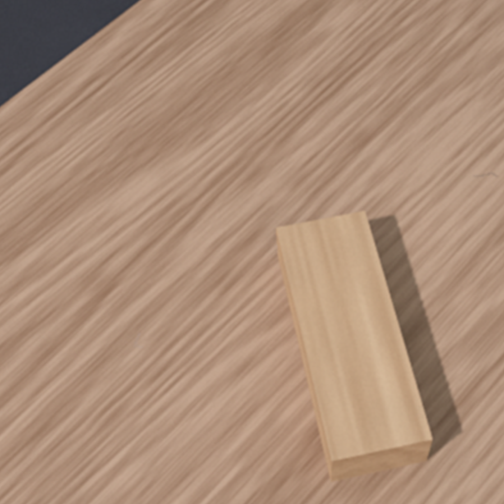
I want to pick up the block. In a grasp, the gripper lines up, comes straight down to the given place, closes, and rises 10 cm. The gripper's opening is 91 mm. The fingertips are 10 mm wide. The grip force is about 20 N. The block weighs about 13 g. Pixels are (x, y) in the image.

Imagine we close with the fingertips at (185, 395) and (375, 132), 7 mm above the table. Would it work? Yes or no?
No
